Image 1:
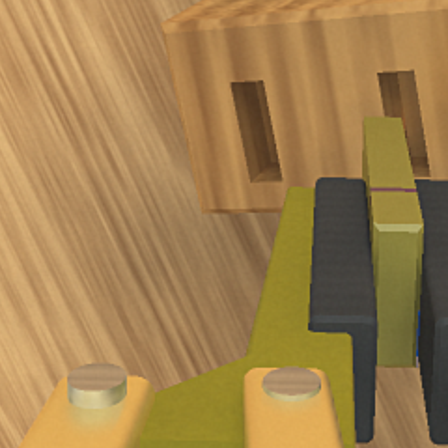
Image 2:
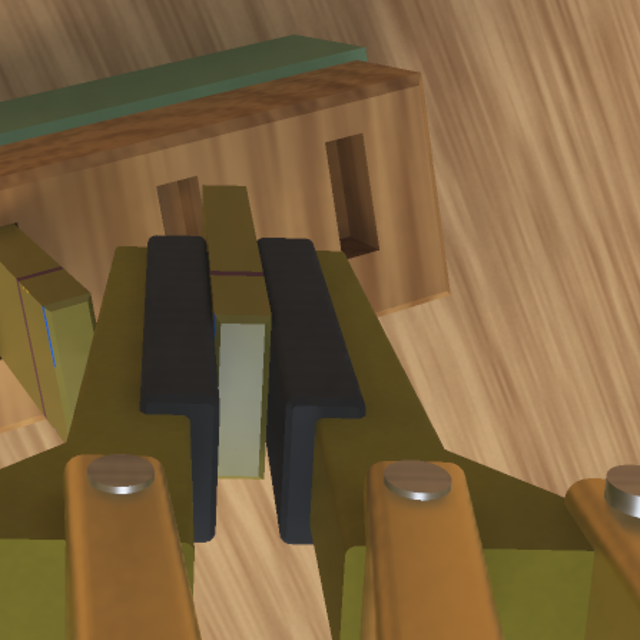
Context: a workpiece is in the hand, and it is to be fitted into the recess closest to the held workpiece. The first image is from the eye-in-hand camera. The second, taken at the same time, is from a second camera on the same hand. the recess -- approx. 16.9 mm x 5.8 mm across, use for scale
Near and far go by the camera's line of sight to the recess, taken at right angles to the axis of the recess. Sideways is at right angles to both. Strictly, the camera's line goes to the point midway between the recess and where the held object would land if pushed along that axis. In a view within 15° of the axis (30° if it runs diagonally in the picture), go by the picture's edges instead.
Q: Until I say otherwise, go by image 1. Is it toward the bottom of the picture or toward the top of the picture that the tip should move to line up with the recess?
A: up
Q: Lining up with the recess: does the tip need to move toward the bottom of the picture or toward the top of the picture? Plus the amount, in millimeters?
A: up, 2.2 mm
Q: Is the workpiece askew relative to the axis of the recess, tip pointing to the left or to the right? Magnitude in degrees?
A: left, 20°
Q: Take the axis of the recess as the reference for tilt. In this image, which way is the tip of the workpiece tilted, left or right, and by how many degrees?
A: Left, 20 degrees
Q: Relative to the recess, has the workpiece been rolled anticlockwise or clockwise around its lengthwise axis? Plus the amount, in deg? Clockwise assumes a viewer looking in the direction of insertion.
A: clockwise, 11°
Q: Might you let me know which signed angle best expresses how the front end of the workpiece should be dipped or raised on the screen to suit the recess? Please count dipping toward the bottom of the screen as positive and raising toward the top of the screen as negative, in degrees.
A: -5°
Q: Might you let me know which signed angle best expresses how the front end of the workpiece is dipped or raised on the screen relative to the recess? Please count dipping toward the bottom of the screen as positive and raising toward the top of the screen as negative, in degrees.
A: +5°
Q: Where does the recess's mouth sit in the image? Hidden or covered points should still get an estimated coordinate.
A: (404, 125)
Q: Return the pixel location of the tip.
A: (380, 171)
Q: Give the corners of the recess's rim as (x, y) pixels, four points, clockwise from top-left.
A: (377, 72), (414, 70), (430, 177), (394, 178)
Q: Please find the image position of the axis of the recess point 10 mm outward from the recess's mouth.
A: (384, 149)
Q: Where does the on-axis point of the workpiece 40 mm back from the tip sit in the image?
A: (394, 289)
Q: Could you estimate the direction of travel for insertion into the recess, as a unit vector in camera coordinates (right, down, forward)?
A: [0.34, -0.32, 0.89]
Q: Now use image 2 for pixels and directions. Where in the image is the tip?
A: (222, 248)
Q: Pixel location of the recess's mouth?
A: (187, 242)
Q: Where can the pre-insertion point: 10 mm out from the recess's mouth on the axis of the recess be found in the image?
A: (215, 260)
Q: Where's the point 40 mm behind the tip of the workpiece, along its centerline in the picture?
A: (238, 389)
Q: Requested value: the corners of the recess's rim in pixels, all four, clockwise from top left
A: (156, 186), (197, 175), (218, 296), (178, 308)
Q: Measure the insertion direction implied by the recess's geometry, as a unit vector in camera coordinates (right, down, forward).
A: [-0.34, -0.15, 0.93]
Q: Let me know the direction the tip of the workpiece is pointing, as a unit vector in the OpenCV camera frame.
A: [0.00, -0.25, 0.97]
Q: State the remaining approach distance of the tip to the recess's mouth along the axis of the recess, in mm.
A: 12.9 mm
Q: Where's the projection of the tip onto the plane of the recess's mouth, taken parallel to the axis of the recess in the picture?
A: (185, 226)
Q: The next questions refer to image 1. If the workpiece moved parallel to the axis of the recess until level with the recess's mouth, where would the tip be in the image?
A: (406, 139)
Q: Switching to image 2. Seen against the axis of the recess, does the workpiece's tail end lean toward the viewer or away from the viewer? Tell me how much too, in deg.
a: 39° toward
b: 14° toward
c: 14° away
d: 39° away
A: b
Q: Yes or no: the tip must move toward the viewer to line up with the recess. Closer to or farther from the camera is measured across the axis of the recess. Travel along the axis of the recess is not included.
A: no
